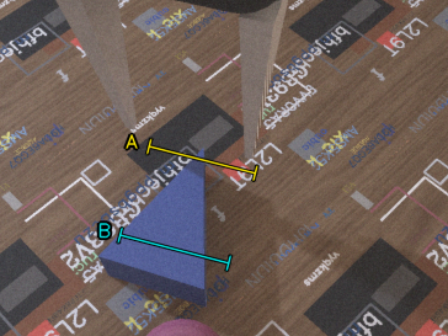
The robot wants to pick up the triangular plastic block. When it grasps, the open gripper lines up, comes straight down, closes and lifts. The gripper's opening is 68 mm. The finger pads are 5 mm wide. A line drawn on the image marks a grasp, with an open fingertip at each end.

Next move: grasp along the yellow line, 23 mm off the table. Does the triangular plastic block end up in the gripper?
Yes.
